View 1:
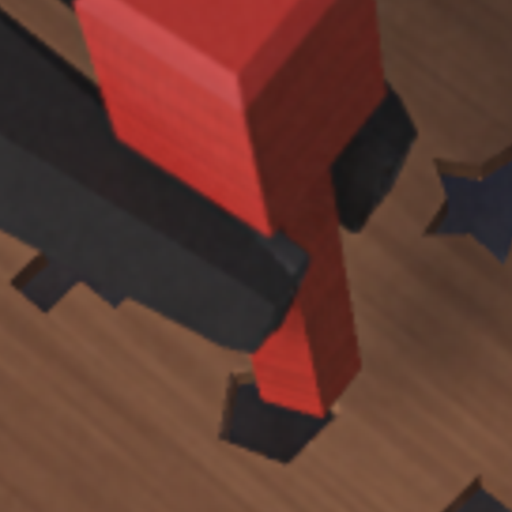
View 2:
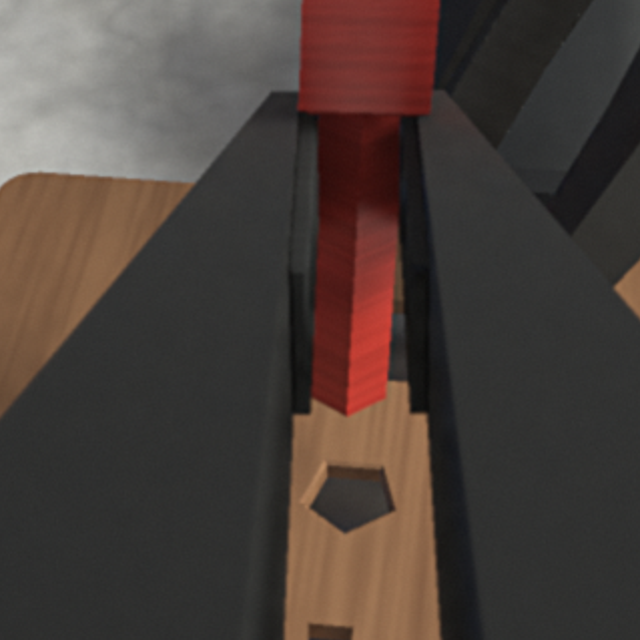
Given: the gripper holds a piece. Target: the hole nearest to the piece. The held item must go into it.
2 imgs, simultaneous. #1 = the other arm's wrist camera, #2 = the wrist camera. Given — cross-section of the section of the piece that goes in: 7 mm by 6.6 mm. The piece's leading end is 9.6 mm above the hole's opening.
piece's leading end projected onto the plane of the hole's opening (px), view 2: (347, 460)
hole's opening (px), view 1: (276, 407)

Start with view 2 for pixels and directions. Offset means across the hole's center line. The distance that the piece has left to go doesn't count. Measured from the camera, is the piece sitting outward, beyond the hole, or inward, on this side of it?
Outward

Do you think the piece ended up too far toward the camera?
No
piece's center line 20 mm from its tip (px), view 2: (356, 216)

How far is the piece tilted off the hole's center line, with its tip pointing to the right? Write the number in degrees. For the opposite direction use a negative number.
-3
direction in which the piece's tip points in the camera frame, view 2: [-0.05, 0.82, 0.57]
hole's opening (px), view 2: (349, 494)
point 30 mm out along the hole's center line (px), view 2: (347, 256)
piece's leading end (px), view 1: (307, 370)

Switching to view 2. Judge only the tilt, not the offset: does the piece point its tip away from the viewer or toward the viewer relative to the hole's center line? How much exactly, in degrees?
toward, 4°

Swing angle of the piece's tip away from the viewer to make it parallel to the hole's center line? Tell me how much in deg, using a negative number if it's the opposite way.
+4
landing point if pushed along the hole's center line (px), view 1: (323, 434)
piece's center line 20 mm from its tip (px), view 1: (278, 235)
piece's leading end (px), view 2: (346, 390)

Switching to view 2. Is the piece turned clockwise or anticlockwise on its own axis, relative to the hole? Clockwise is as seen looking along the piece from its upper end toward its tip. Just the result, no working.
anticlockwise

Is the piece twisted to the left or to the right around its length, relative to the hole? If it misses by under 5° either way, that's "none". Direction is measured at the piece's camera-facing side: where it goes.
right

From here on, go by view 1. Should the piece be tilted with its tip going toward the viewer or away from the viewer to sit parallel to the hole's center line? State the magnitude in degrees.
toward, 5°

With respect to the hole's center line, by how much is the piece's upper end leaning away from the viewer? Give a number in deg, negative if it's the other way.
-5
